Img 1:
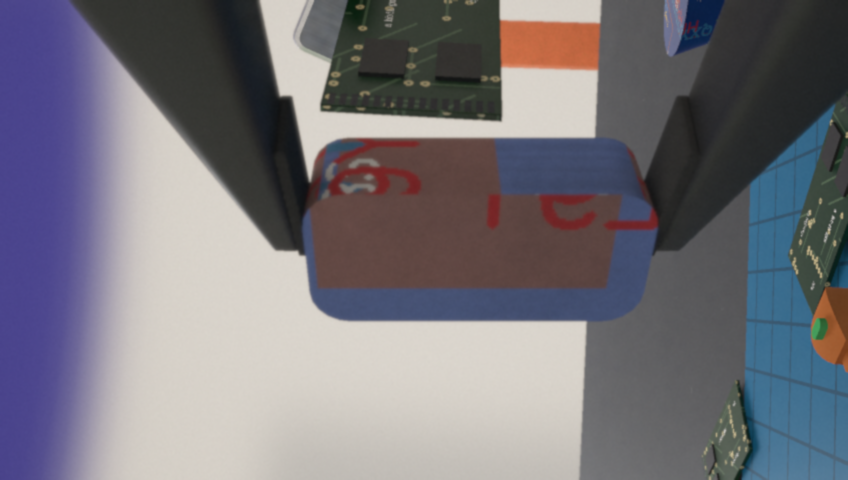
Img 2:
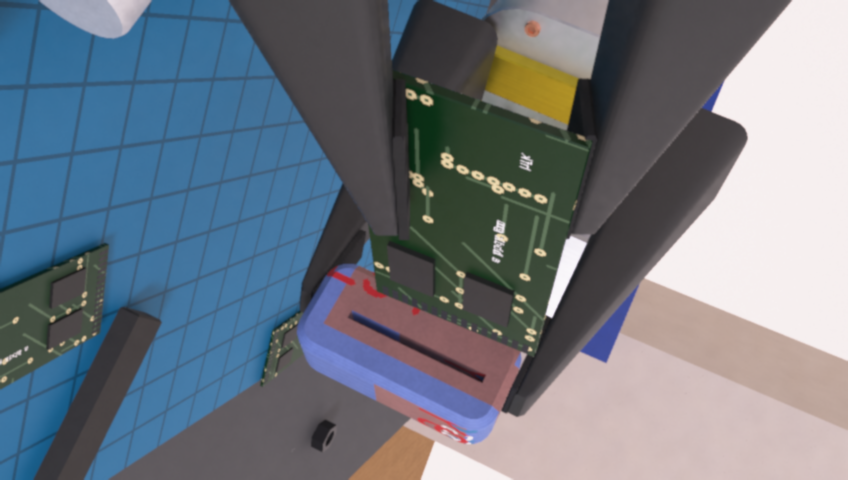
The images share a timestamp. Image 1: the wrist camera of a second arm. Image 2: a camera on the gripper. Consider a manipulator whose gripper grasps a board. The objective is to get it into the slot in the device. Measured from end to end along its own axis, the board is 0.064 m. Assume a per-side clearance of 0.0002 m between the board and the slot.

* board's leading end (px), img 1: [410, 113]
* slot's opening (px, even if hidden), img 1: [460, 196]
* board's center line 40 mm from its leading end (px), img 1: [423, 7]
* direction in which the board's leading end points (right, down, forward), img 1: [-0.05, 0.66, -0.74]
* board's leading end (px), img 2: [455, 320]
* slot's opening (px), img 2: [415, 345]
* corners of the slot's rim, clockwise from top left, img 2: [351, 310], [486, 374], [482, 383], [347, 317]
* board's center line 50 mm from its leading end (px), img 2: [463, 167]
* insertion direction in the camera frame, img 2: [-0.01, 0.42, 0.91]
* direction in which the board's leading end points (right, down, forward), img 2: [0.01, 0.50, 0.87]
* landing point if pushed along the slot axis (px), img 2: [450, 359]
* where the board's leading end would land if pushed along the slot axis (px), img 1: [408, 193]

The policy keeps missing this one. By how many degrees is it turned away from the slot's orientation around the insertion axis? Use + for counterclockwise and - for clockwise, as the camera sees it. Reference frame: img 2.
2°

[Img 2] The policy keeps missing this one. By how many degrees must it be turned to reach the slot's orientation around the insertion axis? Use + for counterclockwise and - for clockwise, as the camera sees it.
-2°

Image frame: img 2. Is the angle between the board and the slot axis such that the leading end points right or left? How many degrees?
right, 1 degree

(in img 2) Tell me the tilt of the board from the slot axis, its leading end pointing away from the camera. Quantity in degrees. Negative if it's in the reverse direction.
-5

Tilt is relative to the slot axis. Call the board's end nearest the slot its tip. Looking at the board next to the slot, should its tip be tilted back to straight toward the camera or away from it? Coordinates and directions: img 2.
Its tip should be tilted back away from the camera.

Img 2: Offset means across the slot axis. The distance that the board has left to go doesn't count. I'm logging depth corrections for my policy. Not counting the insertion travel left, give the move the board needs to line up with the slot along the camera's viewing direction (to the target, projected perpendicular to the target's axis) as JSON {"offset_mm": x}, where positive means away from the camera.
{"offset_mm": 2.4}

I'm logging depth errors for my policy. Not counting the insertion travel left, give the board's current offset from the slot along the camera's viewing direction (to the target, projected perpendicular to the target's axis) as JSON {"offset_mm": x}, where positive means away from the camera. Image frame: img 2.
{"offset_mm": -2.4}

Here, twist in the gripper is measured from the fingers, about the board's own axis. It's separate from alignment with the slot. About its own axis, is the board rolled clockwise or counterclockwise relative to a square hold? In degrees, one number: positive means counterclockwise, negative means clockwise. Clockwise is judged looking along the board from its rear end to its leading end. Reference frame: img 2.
-25

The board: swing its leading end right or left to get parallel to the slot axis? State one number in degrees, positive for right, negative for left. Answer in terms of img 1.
3

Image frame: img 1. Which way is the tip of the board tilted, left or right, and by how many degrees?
Left, 3 degrees
